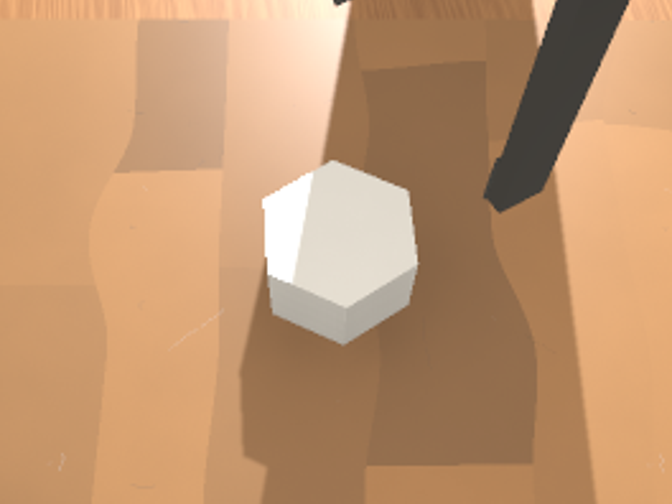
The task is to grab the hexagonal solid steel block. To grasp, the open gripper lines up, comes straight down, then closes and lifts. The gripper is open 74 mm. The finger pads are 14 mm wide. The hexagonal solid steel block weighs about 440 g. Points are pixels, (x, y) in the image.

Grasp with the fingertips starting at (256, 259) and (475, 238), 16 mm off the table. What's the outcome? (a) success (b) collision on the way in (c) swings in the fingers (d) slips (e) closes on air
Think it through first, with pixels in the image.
Way in: clear.
The fingers overlap it by 13 mm from their tips.
Width at the pads: 47 mm
Once gripped, the pads press on it head-on.
Weight: about 440 g
Center of mass: (338, 253), 1 mm horizontally from the middle of where it's gripped
The pads can hold that.
Answer: a
